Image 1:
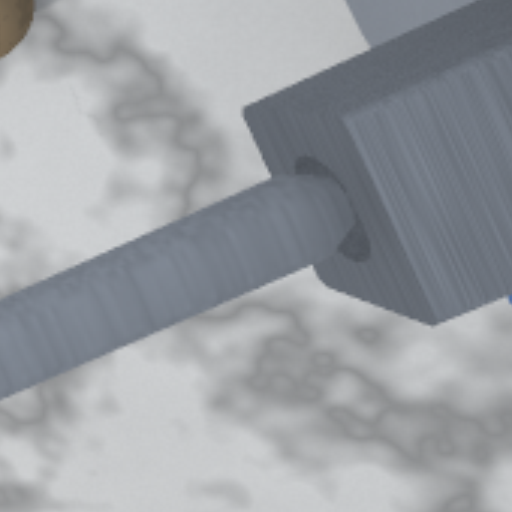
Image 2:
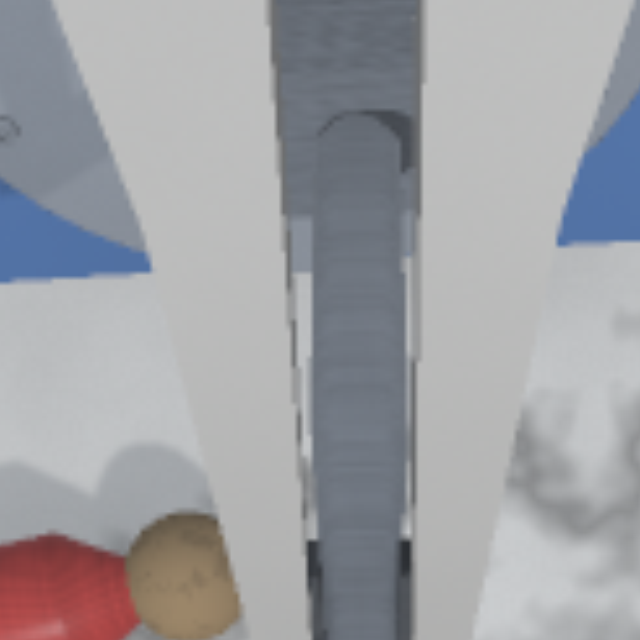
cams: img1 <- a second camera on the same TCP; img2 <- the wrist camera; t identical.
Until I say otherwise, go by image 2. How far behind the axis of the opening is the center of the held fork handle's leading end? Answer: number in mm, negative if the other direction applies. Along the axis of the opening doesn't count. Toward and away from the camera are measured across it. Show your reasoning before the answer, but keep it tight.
Image 2: leading end at (357, 130), opening at (370, 145)
Image 1: leading end at (336, 201), opening at (331, 208)
Let g be the gap along the axis, d the offset away from image 2's camera, and s the offset to the right in image 2
s ≈ -1.6 mm
In image 2 it looks -1.8 mm out along the axis: 0.62 g + 0.78 d = -1.8
In image 1 it looks -0.9 mm out along the axis: 0.93 g + 0.34 d + 0.15 s = -0.9
Solving: g = 0.2 mm, d = -2.5 mm
So: -2.5
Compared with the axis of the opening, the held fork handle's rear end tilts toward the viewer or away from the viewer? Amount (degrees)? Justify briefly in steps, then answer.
Leading end at (357, 130)
50 mm back along its center line: (359, 409)
If it were straight, that would be at (365, 422)
The difference has a component of 13.4 px toward the viewer
At about 6.33 px/mm, that's 13.4 / 6.33 = 2.1 mm
Its rear end leans asin(2.1 / 50) = 2° that way, so its leading end points away from the viewer
So: toward, 2°
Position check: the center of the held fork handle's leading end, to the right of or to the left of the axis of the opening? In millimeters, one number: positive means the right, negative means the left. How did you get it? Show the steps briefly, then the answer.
Leading end at (357, 130), opening at (370, 145)
Gap along the axis ≈ 0.3 mm
Pushed straight in, it lands at (357, 129)
Its miss has a component of 12.8 px to the left
Scale that way ≈ 7.82 px/mm
Offset = 12.8 / 7.82 = 1.6 mm
So: -1.6
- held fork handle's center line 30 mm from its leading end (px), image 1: (86, 311)
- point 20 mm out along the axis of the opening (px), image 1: (163, 281)
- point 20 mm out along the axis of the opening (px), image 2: (374, 252)
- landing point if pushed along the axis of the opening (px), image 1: (338, 200)
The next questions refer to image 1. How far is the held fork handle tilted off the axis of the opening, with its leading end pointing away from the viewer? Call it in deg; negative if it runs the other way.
3
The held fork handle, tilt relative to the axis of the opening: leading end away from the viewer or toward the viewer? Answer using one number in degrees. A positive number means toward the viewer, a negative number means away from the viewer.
-3
